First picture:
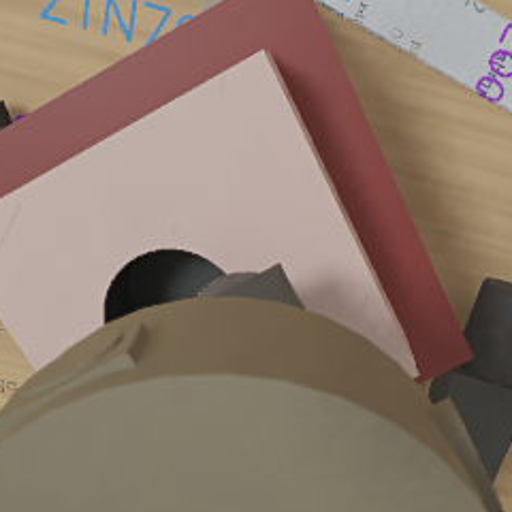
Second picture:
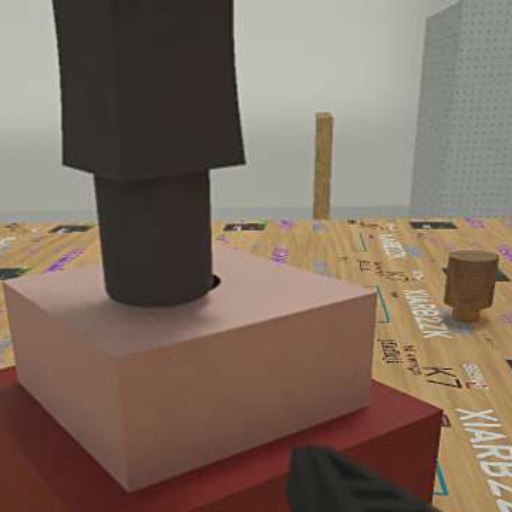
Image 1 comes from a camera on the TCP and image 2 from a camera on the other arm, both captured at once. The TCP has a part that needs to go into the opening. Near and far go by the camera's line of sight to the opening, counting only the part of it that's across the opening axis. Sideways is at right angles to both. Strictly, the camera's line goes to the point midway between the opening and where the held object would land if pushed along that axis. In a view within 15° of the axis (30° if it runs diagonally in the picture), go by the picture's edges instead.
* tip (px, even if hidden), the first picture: (248,333)
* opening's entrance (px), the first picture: (174,321)
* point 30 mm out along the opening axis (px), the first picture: (144,378)
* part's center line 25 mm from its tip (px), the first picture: (244,382)
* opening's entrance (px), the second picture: (165,282)
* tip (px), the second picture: (159,289)
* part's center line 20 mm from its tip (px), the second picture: (152,183)
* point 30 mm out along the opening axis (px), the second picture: (155,132)
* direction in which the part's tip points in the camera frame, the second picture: [0.04, 0.89, 0.45]
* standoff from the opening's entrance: 2 mm
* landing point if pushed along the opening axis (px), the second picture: (160,300)
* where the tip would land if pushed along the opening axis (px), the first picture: (248,329)

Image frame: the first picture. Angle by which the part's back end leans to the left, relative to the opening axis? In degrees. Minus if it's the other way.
-2

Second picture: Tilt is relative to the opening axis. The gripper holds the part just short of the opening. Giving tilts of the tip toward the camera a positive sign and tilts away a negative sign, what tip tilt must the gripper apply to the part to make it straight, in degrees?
+2°

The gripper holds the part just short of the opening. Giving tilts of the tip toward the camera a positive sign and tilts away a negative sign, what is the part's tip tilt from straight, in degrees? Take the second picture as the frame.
-2°
